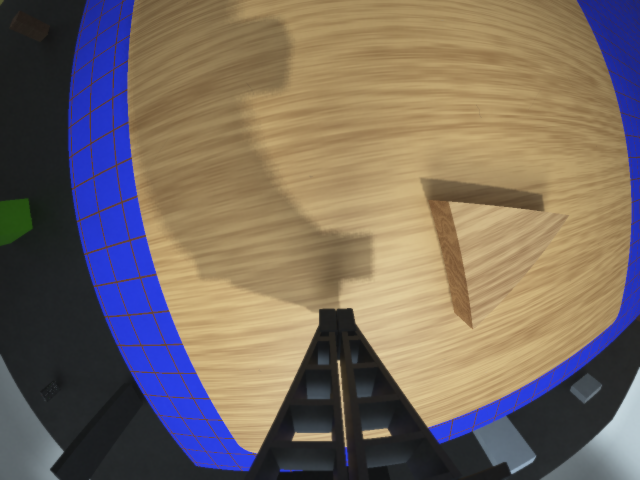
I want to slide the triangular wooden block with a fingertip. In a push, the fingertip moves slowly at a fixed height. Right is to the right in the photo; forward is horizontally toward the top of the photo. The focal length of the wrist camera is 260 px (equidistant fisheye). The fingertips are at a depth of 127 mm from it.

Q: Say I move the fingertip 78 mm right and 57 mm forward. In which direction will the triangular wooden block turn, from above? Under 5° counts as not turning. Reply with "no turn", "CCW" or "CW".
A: CW

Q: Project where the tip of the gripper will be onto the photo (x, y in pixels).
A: [483, 212]

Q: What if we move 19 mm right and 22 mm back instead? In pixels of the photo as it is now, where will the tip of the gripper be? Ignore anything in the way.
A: [369, 356]

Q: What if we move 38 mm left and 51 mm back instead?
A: [269, 395]

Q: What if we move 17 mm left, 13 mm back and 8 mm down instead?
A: [303, 337]

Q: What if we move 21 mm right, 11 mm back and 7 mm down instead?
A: [372, 333]

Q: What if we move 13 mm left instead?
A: [310, 324]
